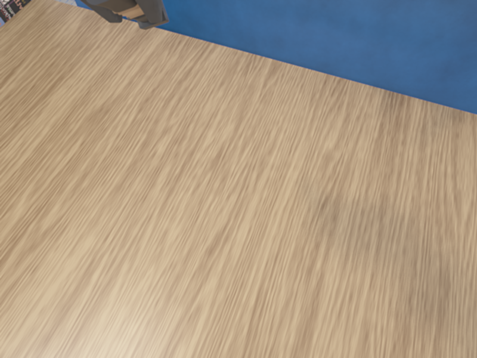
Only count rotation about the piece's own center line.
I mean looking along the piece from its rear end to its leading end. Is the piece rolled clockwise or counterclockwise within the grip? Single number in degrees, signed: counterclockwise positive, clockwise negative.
+17
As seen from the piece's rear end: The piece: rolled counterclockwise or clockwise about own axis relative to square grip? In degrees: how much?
17 degrees counterclockwise
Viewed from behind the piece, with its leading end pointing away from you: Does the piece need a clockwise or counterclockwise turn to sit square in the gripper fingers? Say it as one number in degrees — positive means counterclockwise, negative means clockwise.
-17
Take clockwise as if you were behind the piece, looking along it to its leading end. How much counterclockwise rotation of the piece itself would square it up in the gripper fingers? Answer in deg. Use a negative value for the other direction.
-17
